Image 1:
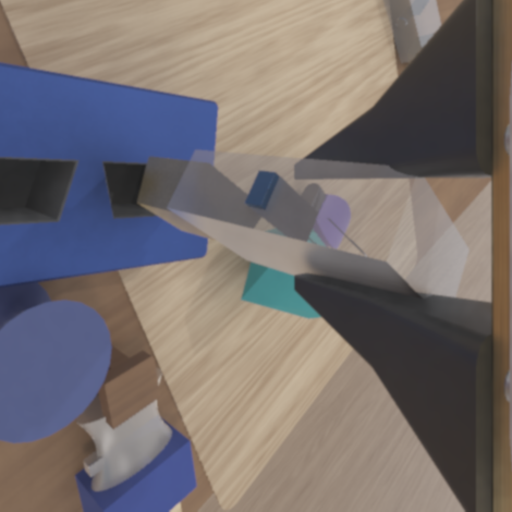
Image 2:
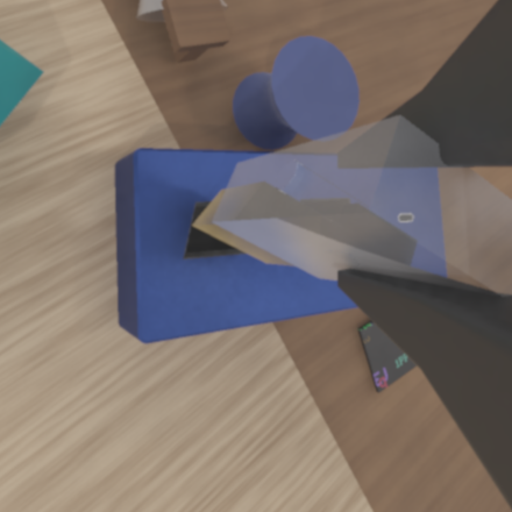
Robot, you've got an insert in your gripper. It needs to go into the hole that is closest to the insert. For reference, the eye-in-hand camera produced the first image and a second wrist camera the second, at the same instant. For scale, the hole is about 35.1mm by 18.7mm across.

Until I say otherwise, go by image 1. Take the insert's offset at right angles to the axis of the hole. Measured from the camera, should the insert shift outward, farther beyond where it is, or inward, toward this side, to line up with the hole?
Inward

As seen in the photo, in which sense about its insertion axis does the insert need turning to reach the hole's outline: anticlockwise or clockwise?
anticlockwise

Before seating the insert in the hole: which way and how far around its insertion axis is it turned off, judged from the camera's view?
clockwise 28°

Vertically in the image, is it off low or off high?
Low

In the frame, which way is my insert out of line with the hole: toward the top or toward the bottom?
bottom
